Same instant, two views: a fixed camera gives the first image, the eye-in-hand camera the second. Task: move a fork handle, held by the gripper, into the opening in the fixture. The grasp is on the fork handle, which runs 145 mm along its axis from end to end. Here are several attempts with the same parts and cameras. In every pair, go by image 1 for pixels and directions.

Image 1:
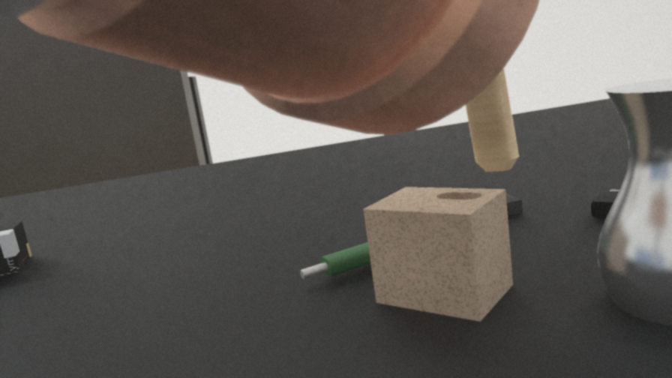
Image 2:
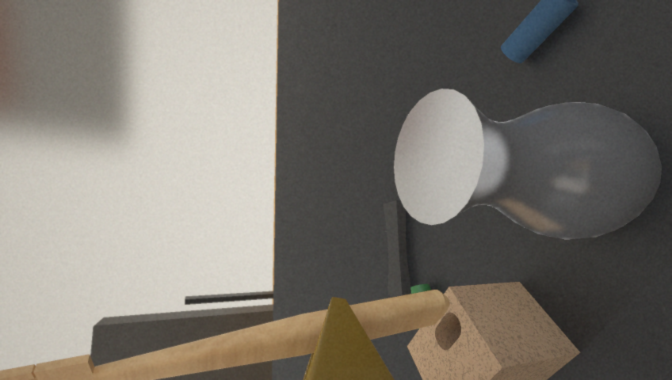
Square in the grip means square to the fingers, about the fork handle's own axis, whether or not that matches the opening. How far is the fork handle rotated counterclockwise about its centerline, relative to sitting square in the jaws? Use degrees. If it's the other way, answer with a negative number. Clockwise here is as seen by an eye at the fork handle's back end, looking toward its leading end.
-2
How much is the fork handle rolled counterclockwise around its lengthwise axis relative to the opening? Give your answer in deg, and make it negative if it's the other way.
1
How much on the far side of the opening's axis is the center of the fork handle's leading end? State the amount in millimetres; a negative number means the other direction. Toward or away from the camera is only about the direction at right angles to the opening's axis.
-5
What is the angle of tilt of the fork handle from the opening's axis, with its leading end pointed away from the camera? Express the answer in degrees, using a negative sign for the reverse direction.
1
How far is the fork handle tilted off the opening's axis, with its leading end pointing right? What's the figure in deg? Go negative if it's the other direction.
5
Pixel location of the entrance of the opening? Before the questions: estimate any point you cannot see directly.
[459, 195]

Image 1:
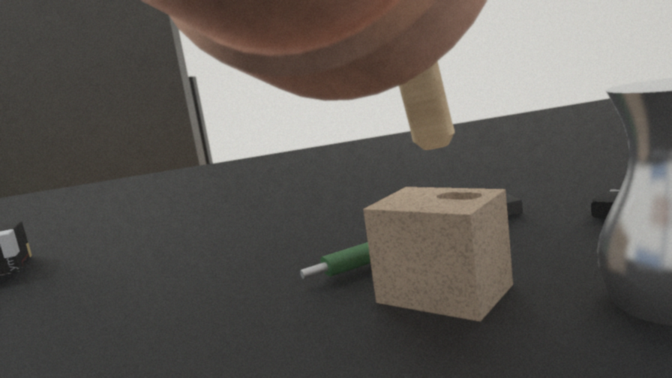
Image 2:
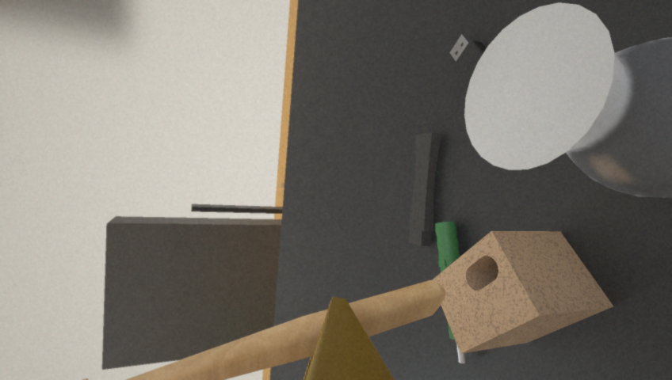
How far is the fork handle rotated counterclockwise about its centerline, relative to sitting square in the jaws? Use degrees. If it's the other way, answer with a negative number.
0
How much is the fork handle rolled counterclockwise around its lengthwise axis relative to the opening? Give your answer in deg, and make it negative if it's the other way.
17
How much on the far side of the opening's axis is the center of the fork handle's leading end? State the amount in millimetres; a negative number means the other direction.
-3
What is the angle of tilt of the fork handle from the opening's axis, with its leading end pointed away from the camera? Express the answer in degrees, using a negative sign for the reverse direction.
6
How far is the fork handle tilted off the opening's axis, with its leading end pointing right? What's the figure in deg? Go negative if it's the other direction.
7
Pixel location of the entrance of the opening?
[459, 195]

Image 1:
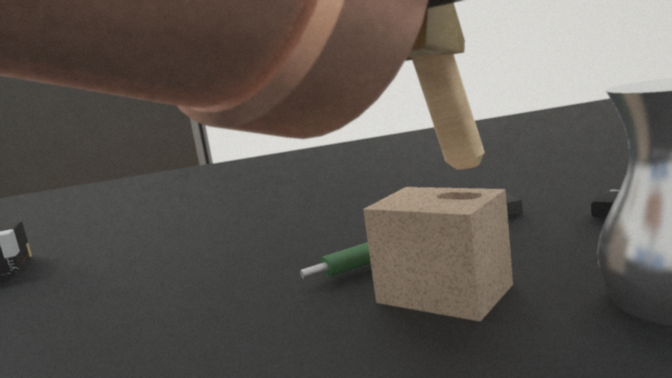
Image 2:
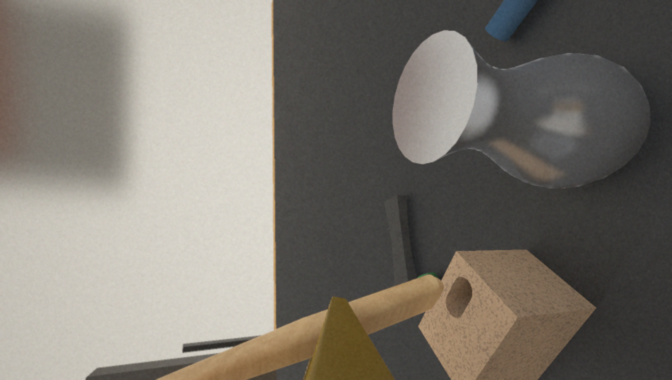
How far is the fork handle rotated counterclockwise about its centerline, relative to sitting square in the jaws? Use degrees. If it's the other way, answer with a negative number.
1
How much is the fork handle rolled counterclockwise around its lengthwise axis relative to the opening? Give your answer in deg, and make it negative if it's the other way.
-4
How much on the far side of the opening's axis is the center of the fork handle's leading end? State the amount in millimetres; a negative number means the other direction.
-1
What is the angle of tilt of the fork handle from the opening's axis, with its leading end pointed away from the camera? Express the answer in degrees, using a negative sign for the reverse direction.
5
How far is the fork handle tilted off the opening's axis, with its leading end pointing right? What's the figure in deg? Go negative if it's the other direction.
12
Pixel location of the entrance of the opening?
[459, 195]
